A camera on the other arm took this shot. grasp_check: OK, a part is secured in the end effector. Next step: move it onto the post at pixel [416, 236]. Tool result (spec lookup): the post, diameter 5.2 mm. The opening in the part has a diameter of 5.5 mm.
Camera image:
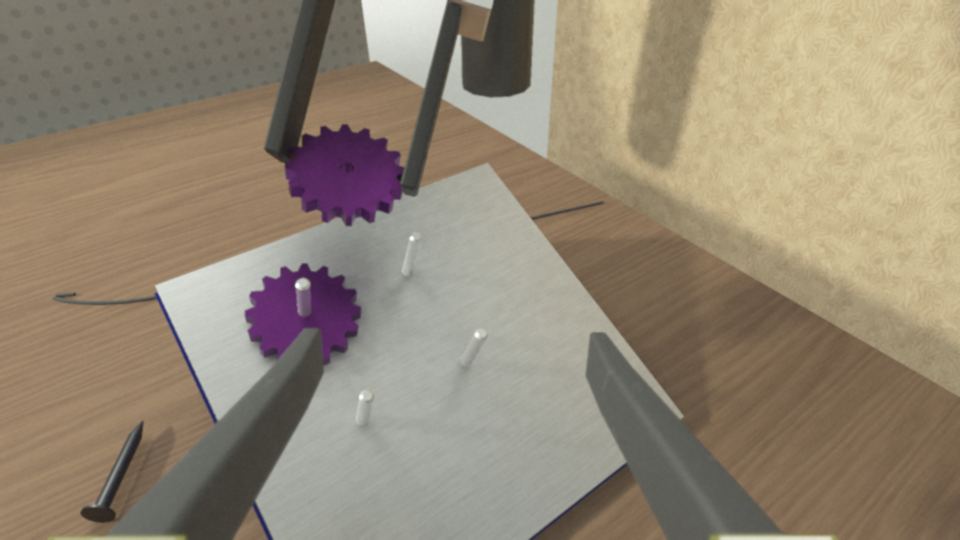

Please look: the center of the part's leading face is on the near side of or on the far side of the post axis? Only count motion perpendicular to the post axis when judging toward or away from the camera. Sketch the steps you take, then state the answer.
Leading end at [346, 178], post at [416, 236]
Gap along the axis ≈ 14.2 mm
Pushed straight on, it lands at [345, 199]
Its miss has a component of 24.6 px to the far side
Scale that way ≈ 1.88 px/mm
Offset = 24.6 / 1.88 = 13.1 mm
So: Far side
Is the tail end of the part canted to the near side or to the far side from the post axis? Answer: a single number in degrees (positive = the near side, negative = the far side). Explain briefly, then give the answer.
Leading end at [346, 178]
10 mm back along its center line: [347, 162]
If it were straight, that would be at [347, 162]
The difference has a component of 0.0 px to the near side
At about 1.93 px/mm, that's 0.0 / 1.93 = 0.0 mm
Its tail end leans asin(0.0 / 10) = 0° that way
So: 0
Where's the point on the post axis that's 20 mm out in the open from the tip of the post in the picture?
[423, 208]
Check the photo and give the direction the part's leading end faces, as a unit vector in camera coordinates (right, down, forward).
[-0.23, 0.50, 0.83]
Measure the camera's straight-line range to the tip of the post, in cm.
24.3 cm
